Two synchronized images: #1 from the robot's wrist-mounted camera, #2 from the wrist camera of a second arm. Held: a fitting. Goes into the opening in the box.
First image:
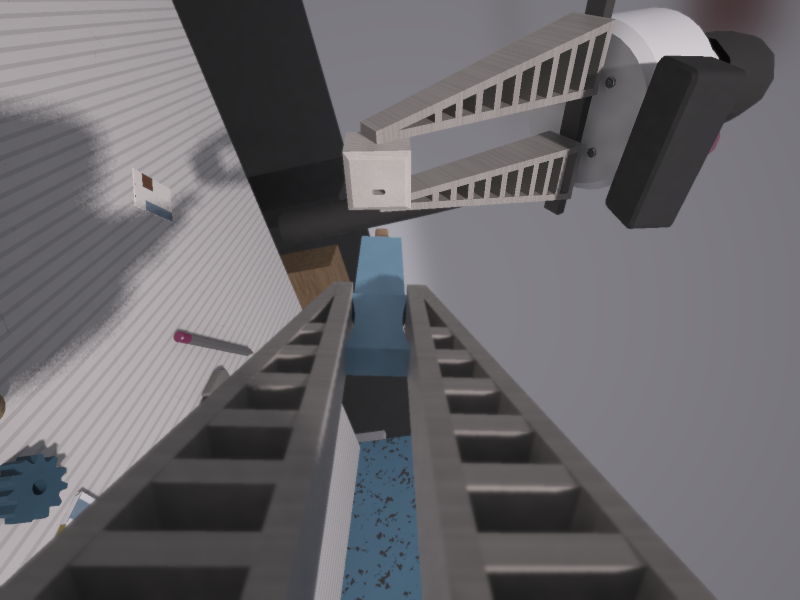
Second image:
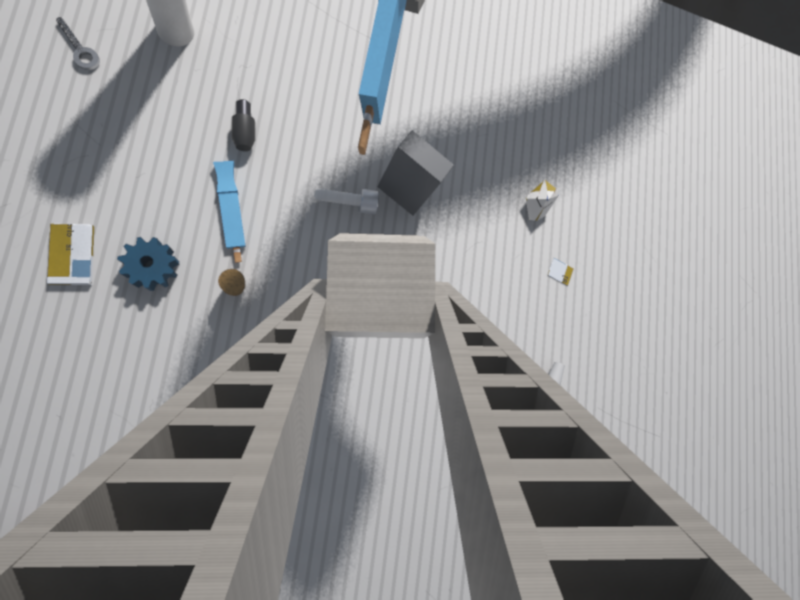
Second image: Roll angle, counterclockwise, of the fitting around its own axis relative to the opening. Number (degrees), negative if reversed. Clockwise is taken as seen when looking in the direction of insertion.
-4
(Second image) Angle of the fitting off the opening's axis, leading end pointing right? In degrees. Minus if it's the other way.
-10
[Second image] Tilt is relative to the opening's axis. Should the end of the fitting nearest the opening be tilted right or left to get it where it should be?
right
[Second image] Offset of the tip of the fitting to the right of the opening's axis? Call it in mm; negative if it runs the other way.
-2.5
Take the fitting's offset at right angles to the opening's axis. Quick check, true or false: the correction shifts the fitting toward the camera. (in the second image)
False
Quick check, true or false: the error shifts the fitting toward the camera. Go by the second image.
True
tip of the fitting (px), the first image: [381, 230]
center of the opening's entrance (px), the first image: [378, 192]
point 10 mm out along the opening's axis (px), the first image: [377, 204]
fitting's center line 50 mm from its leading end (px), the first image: [379, 303]
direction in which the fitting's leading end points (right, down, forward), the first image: [-0.03, -0.52, 0.86]
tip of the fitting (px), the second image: [361, 150]
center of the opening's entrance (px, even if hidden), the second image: [369, 245]
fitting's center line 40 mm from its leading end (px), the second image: [391, 10]
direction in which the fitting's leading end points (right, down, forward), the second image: [-0.18, 0.98, -0.12]
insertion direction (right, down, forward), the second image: [-0.01, 0.99, -0.12]
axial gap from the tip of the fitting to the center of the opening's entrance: 24.3 mm
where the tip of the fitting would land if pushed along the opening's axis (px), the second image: [359, 243]
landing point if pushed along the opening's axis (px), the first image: [382, 197]
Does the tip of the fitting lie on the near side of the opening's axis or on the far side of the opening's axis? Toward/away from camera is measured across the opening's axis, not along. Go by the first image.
far side
